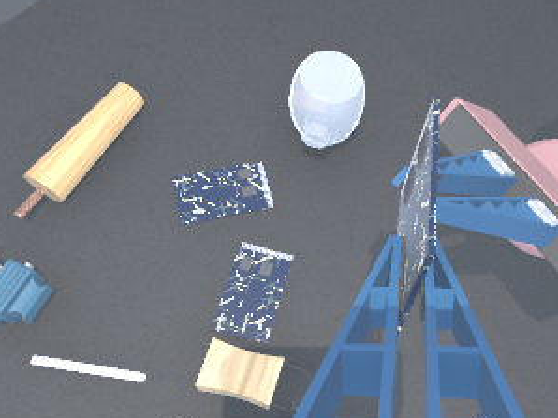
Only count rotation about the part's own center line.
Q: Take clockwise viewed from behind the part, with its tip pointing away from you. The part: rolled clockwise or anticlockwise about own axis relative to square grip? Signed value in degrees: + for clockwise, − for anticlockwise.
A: 15
